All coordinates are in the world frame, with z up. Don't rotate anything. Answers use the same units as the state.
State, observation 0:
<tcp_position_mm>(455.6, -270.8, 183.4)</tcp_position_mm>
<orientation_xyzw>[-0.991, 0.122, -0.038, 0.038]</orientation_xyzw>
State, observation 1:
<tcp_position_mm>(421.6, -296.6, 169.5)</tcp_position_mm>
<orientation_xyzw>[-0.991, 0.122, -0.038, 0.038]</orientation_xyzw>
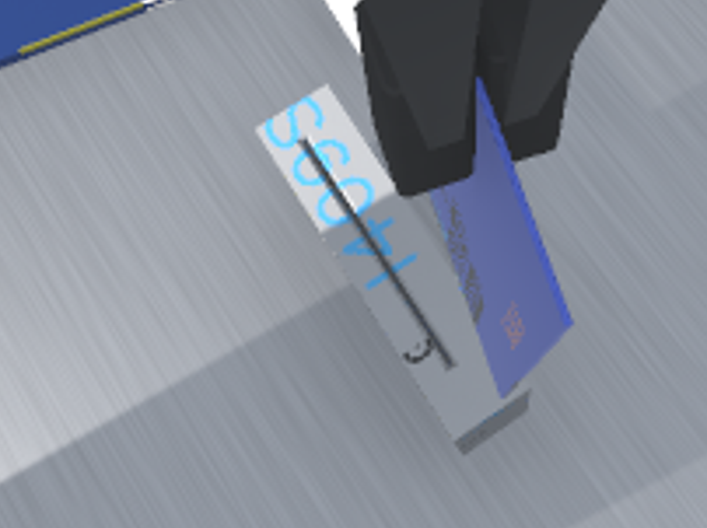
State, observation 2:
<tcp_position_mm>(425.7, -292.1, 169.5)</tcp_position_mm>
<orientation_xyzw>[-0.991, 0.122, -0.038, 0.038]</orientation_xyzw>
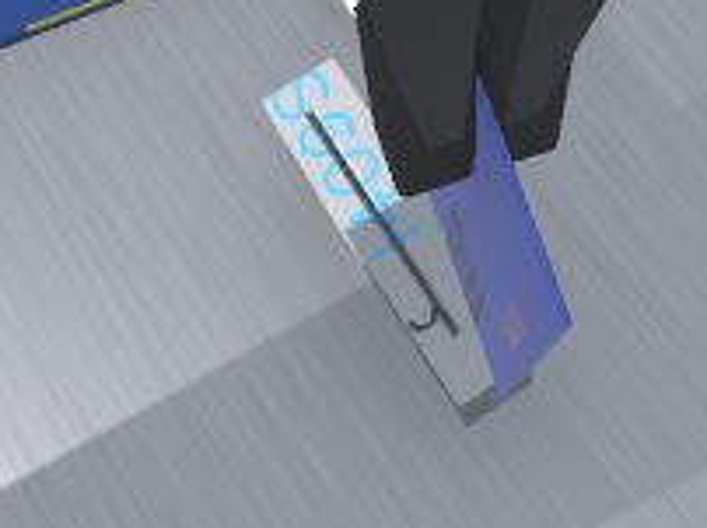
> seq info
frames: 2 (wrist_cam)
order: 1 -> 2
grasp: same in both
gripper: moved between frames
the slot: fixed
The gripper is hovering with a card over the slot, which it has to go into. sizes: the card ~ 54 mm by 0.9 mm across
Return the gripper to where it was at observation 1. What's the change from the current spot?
(-4.1, -4.5, 0.0)
